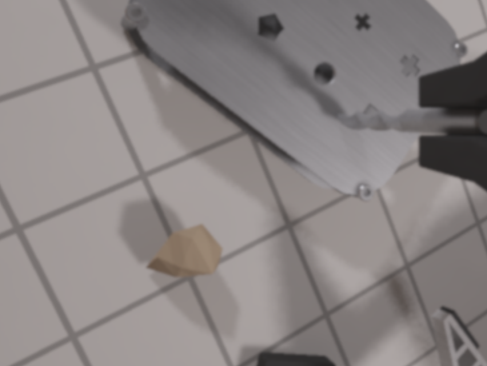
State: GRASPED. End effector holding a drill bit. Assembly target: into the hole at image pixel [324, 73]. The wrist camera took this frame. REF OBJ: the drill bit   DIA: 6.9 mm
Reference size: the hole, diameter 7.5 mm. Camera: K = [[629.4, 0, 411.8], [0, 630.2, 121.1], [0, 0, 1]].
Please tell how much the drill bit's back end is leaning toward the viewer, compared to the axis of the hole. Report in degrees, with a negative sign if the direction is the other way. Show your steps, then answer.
If it were straight, the drill bit would be seen about 23° from end-on
It's seen about 23° from end-on
Its back end leans 23 - 23 = 0°
Answer: 0

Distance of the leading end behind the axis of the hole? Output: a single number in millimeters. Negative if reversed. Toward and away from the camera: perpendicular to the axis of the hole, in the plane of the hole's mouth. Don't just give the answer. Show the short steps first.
Leading end at (344, 119), hole at (324, 73)
Gap along the axis ≈ 1.1 mm
Pushed straight in, it lands at (343, 119)
Its miss has a component of 14.3 px away from the viewer
Scale that way ≈ 2.63 px/mm
Offset = 14.3 / 2.63 = 5.4 mm
Answer: 5.4
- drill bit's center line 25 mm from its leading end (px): (375, 120)
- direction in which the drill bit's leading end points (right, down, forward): [-0.49, -0.01, 0.87]
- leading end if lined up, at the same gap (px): (326, 73)
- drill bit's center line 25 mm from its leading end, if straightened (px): (375, 119)
